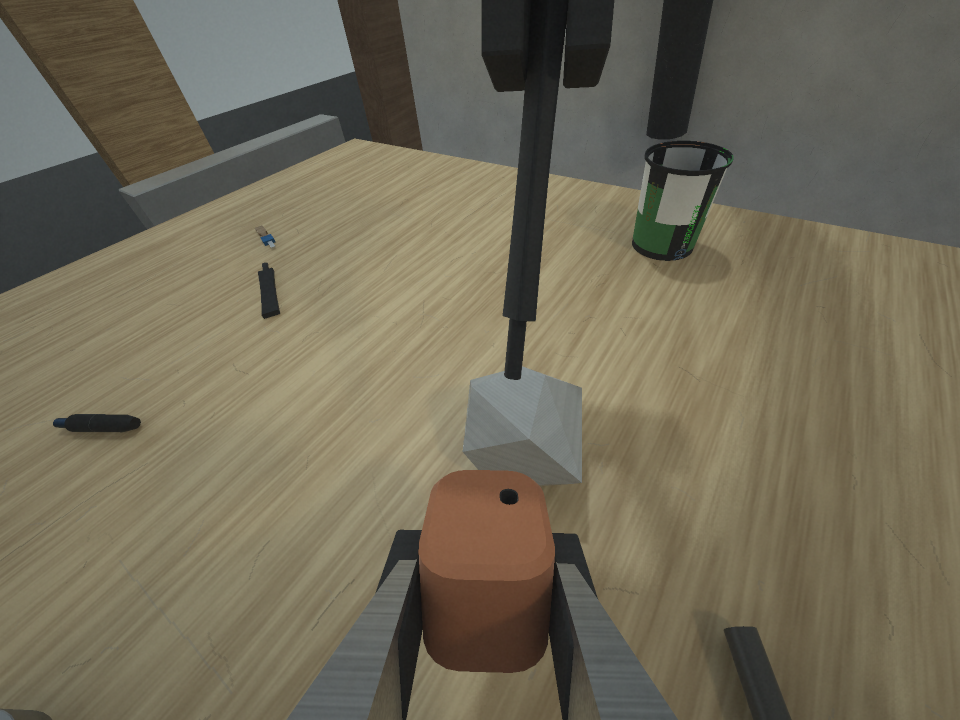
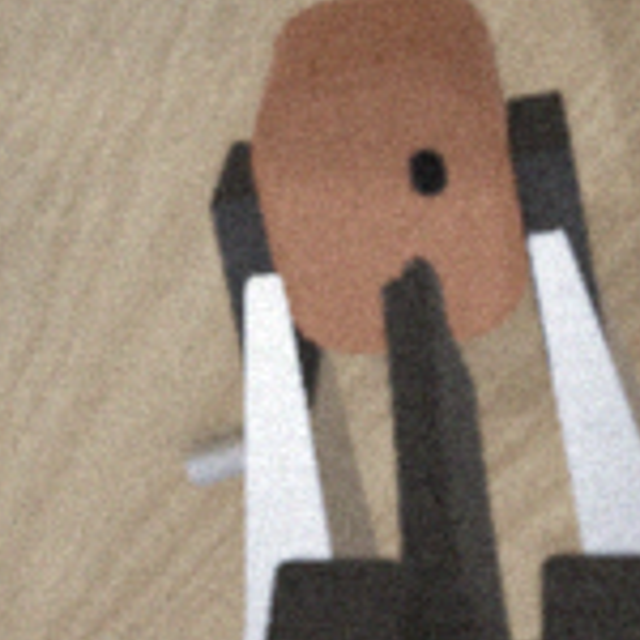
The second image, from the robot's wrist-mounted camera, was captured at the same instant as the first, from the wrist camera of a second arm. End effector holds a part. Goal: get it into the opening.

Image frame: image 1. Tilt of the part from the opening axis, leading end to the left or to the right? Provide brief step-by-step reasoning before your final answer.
Leading end at (512, 377)
50 mm back along its center line: (536, 131)
If it were straight, that would be at (520, 118)
The difference has a component of 17.3 px to the right
At about 5.31 px/mm, that's 17.3 / 5.31 = 3.3 mm
Its rear end leans asin(3.3 / 50) = 4° that way, so its leading end points to the left
Final answer: Left
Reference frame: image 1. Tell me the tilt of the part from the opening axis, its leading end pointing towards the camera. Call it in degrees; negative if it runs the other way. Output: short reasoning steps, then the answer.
If it were straight, the part would be seen about 70° from end-on
It's seen about 78° from end-on
Its rear end leans 78 - 70 = 8° further from the camera, so its leading end points nearer to the camera
Final answer: 8
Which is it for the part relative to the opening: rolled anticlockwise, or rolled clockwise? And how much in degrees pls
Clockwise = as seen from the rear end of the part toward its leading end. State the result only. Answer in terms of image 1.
13° anticlockwise
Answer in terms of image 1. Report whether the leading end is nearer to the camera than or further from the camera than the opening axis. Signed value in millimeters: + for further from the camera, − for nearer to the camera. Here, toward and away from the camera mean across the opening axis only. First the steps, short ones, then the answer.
Image 1: leading end at (512, 377), opening at (508, 496)
Image 2: leading end at (421, 280), opening at (427, 173)
Let g be the gap along the axis, d the offset away from image 1's camera, and s the offset to the right in image 1
s ≈ -0.1 mm
In image 1 it looks 24.8 mm out along the axis: 0.8 g + 0.6 d = 24.8
In image 2 it looks 9.6 mm out along the axis: 0.44 g - 0.89 d - 0.11 s = 9.6
Solving: g = 28.5 mm, d = 3.3 mm
Final answer: 3.3
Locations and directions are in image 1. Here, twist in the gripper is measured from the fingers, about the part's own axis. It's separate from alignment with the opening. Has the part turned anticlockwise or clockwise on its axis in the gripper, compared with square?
Anticlockwise
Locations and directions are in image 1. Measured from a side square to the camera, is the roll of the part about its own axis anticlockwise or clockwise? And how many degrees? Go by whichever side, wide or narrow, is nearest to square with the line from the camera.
18° anticlockwise
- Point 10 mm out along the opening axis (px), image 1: (510, 459)
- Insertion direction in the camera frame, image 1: [0.00, 0.95, 0.30]
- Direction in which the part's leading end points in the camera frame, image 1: [-0.08, 0.98, 0.18]
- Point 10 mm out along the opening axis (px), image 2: (427, 217)
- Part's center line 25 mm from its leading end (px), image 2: (435, 403)
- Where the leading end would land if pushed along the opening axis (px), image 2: (423, 145)
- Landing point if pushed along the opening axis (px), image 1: (508, 487)
